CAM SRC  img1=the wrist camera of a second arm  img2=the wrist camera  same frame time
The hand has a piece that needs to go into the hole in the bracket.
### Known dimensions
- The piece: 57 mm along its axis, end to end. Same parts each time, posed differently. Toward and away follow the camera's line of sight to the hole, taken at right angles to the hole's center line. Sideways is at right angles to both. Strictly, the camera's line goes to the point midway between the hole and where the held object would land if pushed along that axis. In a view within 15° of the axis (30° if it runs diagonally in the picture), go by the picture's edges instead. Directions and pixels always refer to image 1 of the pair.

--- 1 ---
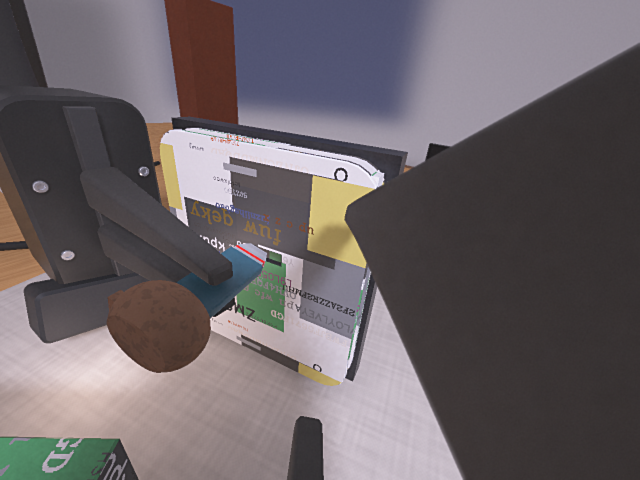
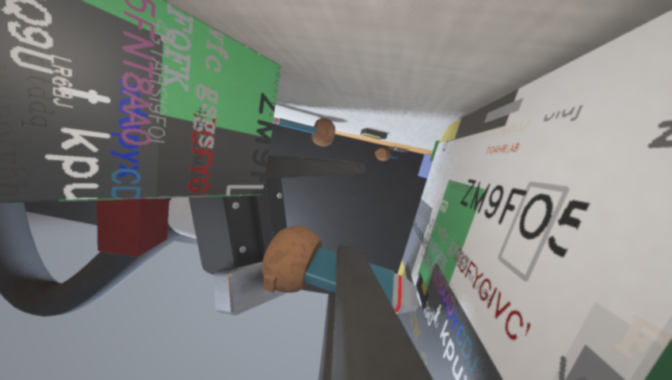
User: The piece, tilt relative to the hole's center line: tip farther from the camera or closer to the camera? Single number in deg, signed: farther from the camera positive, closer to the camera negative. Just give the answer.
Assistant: 1
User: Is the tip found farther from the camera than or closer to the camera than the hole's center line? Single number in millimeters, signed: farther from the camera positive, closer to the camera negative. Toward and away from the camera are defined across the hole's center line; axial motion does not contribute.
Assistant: 0.2
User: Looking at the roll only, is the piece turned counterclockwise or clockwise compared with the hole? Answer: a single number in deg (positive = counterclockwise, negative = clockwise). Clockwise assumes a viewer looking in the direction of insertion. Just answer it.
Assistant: -16
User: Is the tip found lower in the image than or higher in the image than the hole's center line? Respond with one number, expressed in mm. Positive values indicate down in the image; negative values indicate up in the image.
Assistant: -3.7
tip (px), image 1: (258, 250)
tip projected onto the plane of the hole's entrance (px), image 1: (260, 248)

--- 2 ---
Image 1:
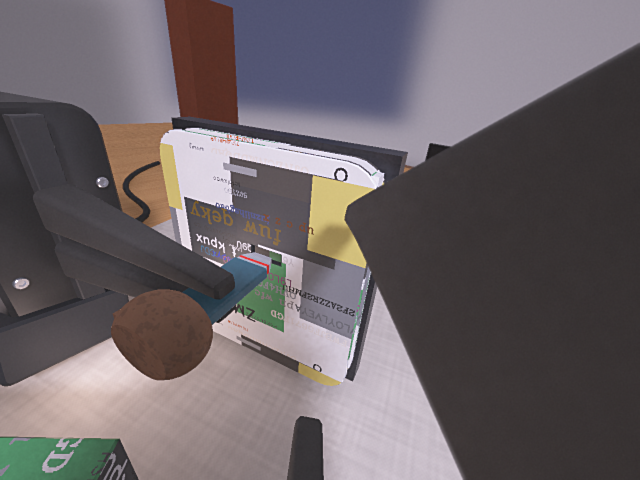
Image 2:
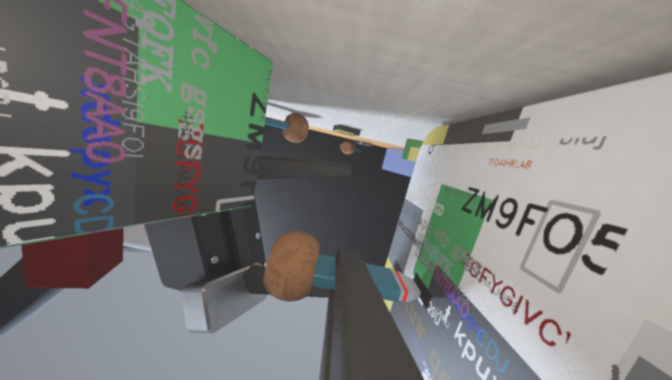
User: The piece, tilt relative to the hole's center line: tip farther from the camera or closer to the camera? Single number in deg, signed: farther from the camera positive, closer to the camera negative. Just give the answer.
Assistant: 0
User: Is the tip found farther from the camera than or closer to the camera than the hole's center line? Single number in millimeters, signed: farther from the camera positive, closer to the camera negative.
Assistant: 0.0
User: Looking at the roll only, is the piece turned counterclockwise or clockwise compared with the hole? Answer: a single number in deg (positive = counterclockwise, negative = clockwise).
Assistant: 0
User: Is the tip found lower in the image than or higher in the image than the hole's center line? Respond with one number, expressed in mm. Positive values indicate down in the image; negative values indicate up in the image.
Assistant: 0.0
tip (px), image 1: (263, 257)
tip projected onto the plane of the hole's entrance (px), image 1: (266, 255)

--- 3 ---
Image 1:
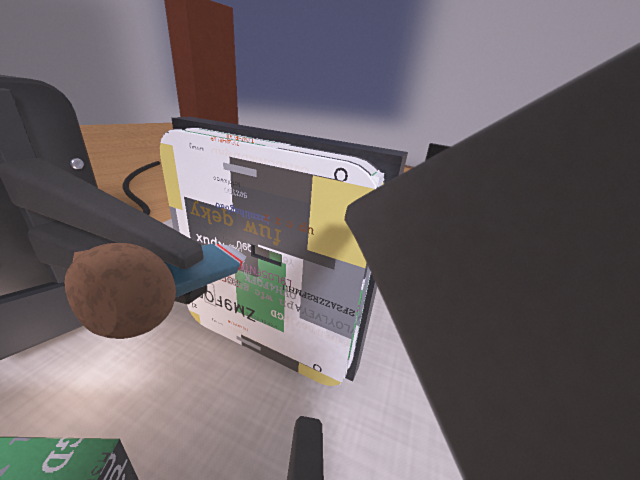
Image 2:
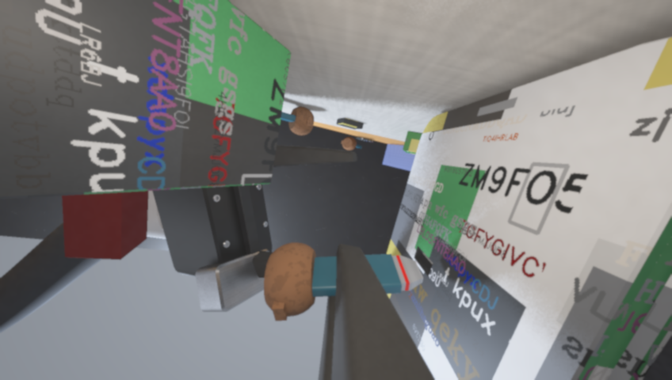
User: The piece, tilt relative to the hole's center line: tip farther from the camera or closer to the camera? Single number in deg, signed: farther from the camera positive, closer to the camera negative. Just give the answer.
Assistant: 11
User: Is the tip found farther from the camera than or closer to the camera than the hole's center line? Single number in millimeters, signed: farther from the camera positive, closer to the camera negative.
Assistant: 7.2
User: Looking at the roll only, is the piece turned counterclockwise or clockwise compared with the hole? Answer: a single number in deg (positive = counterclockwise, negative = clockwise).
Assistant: -16
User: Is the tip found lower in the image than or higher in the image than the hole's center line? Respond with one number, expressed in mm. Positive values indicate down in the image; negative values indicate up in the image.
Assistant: -7.6
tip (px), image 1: (238, 253)
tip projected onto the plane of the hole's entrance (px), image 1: (246, 248)

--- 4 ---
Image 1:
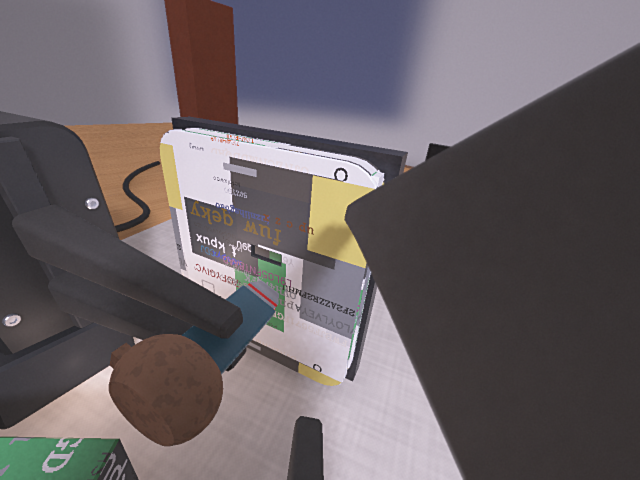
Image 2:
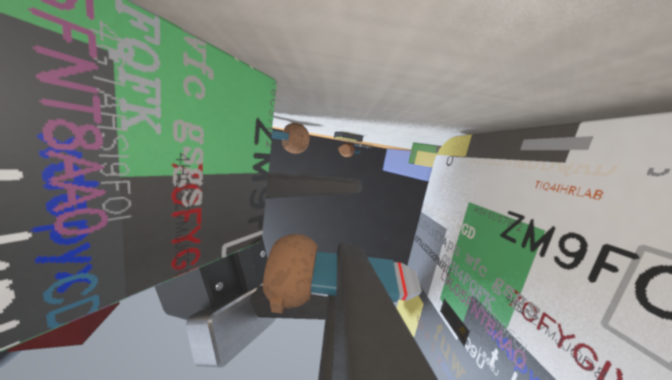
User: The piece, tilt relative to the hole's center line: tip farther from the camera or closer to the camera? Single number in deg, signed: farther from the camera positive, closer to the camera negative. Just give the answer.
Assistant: 3
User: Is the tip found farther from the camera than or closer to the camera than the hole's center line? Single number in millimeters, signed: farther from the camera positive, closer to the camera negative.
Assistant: -0.3
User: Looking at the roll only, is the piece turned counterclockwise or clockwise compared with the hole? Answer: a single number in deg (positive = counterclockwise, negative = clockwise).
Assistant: -24
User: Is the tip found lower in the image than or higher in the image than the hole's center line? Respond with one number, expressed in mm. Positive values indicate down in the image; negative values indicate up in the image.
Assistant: 11.8
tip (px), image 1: (269, 289)
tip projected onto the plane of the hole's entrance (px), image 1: (284, 275)

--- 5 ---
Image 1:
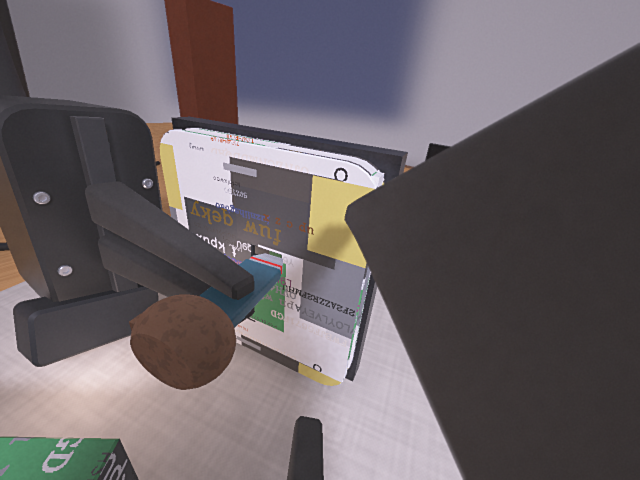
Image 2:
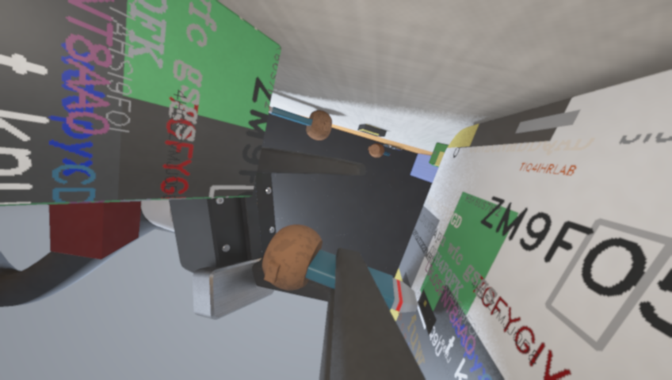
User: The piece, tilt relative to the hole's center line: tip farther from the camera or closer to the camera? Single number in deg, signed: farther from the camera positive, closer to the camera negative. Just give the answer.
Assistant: 2
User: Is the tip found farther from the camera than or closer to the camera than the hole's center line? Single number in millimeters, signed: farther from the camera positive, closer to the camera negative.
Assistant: -4.7
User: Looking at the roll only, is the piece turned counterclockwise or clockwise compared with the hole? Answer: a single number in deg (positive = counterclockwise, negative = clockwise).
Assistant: 0
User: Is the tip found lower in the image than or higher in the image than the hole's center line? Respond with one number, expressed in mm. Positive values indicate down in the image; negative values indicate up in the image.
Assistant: 3.2
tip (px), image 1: (274, 258)
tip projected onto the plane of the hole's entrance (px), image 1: (276, 256)
